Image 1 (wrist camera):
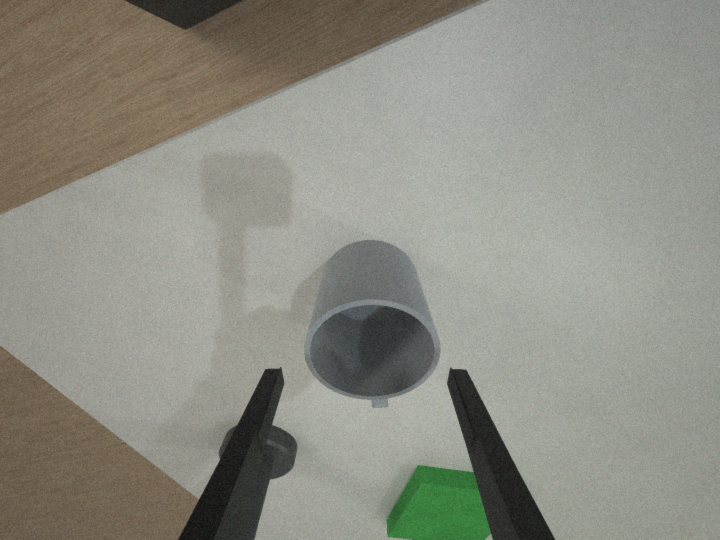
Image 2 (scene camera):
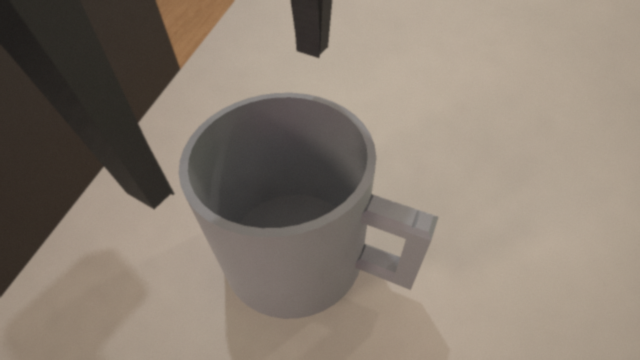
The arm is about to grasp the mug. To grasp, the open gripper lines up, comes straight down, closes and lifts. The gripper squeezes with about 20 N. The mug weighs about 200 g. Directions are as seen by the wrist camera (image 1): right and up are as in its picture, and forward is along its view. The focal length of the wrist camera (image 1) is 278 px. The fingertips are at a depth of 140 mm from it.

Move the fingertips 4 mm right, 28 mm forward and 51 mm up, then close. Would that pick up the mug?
No
